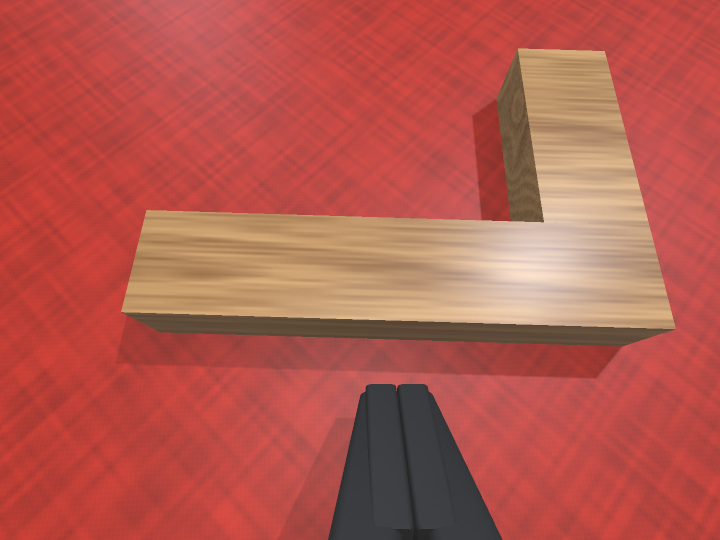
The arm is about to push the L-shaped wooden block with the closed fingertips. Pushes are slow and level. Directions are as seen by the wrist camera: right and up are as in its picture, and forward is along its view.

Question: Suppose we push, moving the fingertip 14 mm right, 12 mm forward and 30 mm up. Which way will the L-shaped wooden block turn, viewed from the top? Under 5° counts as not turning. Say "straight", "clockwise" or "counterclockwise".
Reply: straight
